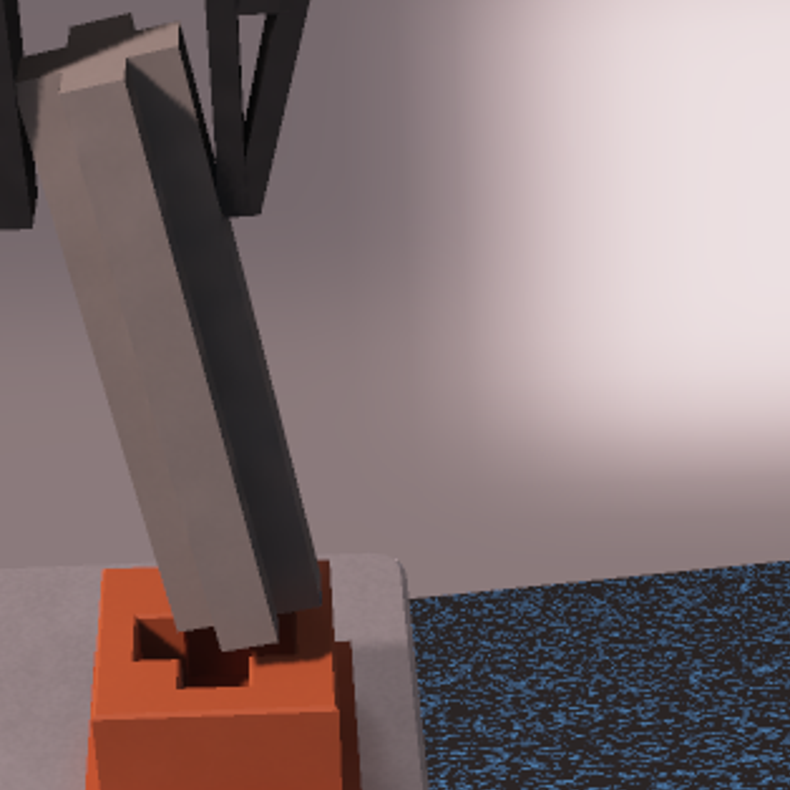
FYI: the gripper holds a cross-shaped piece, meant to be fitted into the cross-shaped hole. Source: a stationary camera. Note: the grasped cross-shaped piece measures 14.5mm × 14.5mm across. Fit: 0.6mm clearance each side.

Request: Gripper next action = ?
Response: Tilt the cross-shaped piece's rear end 10° right and 3° toward the camera, pivoting on its tip. Shift the cross-shaped piece 3.6 mm left. Then guide it straight in.
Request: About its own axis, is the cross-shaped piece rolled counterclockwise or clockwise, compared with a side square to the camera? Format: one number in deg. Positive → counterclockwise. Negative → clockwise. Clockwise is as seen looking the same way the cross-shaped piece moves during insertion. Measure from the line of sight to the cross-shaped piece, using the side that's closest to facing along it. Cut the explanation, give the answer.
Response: -9
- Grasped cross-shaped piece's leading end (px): (249, 602)
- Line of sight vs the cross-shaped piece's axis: 55°
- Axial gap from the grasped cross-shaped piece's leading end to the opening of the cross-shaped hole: 3.5 mm
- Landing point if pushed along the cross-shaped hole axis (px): (251, 630)
